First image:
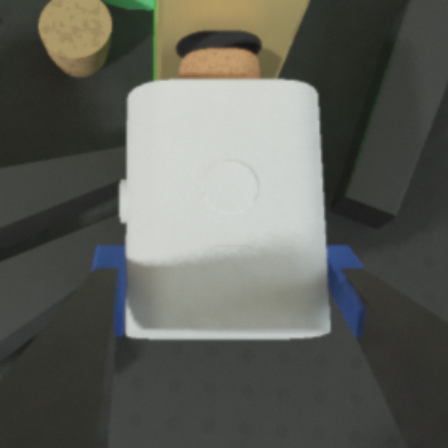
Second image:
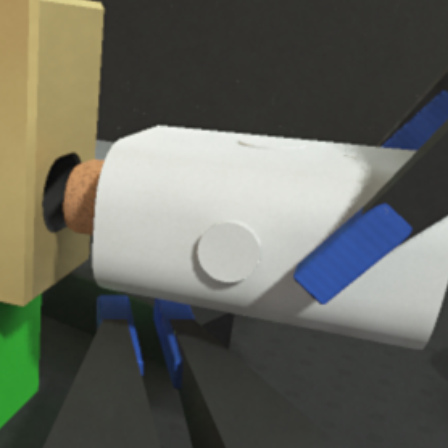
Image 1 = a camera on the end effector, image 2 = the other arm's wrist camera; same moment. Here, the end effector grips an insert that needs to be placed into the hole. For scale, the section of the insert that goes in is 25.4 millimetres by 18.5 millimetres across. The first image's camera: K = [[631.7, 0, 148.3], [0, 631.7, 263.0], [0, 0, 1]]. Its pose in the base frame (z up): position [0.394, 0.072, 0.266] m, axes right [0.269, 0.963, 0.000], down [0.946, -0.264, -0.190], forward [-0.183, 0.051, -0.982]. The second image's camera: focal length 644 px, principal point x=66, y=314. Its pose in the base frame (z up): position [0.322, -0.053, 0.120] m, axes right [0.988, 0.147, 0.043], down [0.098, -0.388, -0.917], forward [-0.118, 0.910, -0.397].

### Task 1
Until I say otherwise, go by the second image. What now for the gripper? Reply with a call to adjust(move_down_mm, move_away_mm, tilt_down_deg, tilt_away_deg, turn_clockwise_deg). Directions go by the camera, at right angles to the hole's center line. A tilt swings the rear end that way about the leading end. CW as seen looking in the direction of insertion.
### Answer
adjust(0.0, 0.0, 0, 0, 0)
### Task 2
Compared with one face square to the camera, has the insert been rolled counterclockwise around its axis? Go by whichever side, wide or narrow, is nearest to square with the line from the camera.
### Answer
Yes
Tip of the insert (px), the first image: x=219, y=63
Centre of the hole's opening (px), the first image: x=218, y=47
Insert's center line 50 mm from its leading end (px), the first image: x=222, y=214
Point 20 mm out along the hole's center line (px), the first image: x=220, y=105
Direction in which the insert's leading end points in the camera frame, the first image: [0.00, -0.98, 0.19]
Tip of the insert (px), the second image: x=81, y=195
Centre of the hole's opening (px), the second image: x=64, y=192
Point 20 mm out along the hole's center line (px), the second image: x=132, y=202
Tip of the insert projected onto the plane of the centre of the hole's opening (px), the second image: x=64, y=192
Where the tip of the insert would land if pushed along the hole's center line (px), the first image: x=218, y=47
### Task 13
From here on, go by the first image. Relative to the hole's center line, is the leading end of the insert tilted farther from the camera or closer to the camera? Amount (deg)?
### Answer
0°
